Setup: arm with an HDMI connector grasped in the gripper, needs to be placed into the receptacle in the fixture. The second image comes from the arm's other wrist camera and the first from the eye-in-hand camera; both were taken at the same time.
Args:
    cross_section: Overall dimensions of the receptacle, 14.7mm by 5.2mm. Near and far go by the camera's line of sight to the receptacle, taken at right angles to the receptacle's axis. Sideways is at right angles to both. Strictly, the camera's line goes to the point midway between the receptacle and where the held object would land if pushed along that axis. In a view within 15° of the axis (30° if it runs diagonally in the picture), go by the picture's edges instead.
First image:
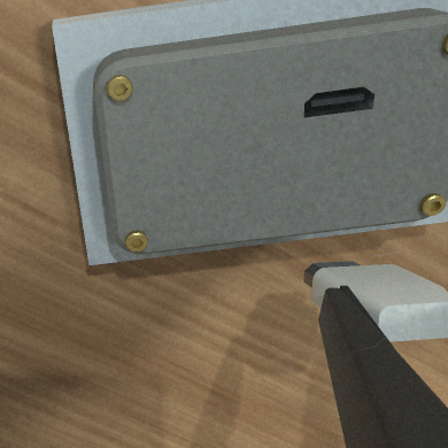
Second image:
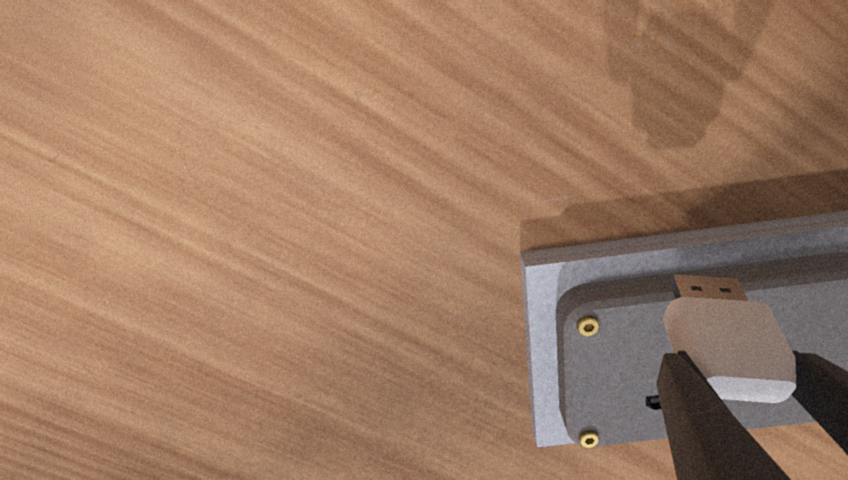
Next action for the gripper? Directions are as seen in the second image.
Swing the HDMI connector's rear end 15° to the right and 8° nearer to the camera, pivoting on its tip. Roll it 8° anticlockwise, as seen from its rear end. Shift the HDMI connector 22.4 mm to the left and 32.6 mm further from the camera. Then push it straight in.
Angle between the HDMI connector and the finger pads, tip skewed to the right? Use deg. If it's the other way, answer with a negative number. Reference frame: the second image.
6
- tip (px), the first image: (331, 270)
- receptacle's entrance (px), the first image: (339, 101)
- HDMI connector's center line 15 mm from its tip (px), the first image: (373, 294)
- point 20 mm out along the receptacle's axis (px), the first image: (388, 135)
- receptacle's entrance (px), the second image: (673, 400)
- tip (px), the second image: (701, 282)
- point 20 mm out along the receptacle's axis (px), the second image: (710, 459)
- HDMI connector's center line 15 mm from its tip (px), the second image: (723, 334)
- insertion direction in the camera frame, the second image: [-0.01, -0.42, 0.91]
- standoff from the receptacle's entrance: 5.5 mm
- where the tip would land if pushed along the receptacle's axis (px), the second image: (690, 271)
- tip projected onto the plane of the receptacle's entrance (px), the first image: (322, 257)
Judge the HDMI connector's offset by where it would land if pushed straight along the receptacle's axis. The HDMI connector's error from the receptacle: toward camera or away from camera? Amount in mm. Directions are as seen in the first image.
Away from camera, 29.7 mm.
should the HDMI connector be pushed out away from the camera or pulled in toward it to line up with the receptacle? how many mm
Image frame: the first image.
pulled in toward the camera, 29.7 mm
